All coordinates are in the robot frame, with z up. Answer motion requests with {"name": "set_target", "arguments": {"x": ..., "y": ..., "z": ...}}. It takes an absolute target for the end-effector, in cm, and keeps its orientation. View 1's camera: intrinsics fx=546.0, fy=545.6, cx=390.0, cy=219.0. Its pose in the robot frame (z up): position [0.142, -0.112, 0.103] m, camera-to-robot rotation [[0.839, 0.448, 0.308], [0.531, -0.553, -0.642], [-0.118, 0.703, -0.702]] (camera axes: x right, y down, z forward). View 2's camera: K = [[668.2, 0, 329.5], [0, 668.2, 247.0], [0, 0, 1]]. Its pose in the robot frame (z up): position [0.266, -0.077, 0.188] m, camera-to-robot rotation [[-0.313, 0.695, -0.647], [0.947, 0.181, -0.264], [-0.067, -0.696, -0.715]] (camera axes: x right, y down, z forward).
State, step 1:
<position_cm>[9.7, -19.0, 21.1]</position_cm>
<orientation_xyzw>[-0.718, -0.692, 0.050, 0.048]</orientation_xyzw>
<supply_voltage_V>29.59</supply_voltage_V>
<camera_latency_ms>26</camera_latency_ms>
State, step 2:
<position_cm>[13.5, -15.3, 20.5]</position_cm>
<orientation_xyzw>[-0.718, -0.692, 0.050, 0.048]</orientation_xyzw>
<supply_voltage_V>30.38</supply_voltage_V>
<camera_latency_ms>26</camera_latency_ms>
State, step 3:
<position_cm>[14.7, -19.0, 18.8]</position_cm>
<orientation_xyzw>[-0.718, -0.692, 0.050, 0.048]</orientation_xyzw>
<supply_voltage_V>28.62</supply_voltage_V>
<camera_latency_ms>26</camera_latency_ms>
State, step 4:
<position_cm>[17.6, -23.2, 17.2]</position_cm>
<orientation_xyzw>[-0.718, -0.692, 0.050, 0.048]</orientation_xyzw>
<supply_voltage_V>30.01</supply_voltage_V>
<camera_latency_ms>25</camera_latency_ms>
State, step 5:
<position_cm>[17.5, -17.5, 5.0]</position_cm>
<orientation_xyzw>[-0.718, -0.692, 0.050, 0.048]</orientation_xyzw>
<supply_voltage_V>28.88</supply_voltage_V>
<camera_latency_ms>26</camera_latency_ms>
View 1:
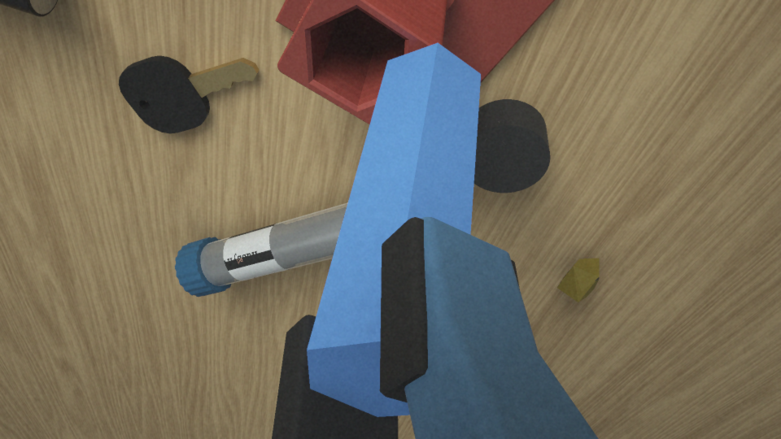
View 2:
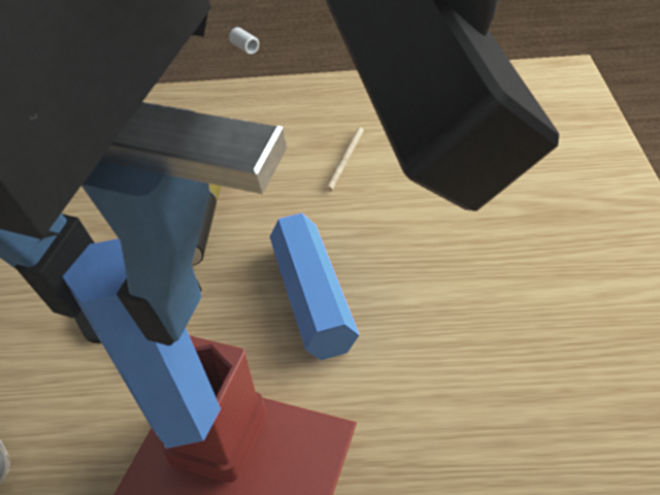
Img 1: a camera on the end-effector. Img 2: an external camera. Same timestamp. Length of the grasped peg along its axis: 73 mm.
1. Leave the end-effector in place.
{"name": "set_target", "arguments": {"x": 17.5, "y": -17.5, "z": 5.0}}
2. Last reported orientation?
[-0.718, -0.692, 0.050, 0.048]
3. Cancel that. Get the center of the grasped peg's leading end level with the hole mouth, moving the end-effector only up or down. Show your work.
Now at [17.5, -17.5, 5.0]
Move by [0.0, 0.0, -0.2]
x: 17.5 + 0.0 = 17.5
y: -17.5 + 0.0 = -17.5
z: 5.0 - 0.2 = 4.8
Final answer: {"name": "set_target", "arguments": {"x": 17.5, "y": -17.5, "z": 4.8}}
